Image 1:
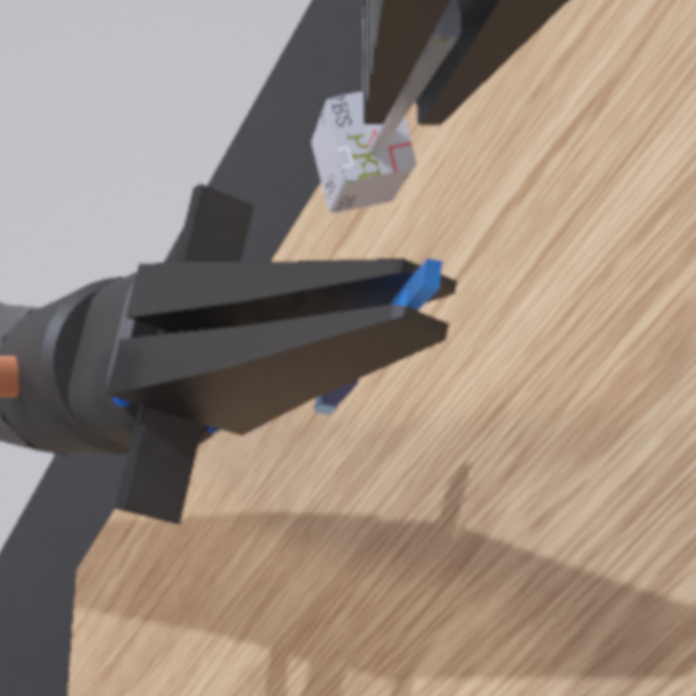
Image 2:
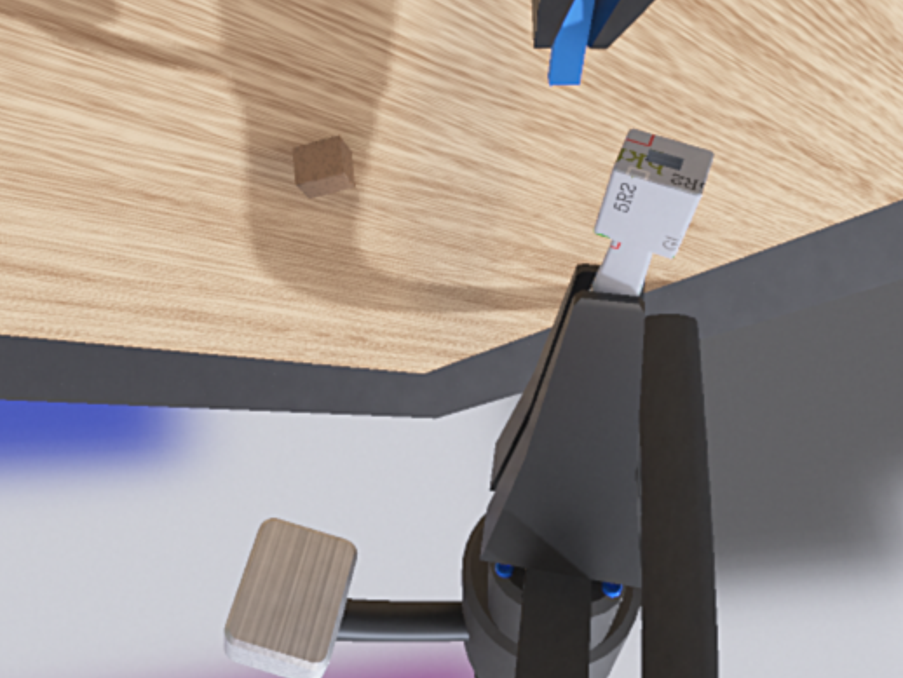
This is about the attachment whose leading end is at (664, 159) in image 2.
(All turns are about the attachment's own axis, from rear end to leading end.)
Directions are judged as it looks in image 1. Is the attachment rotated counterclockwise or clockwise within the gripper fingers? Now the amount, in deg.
13.6° counterclockwise
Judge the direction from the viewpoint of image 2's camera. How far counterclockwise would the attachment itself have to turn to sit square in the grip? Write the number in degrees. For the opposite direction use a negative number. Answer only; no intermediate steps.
13.6
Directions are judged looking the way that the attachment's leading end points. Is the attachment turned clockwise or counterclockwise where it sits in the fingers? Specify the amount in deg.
13.6° counterclockwise
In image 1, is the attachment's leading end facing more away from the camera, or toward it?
Away
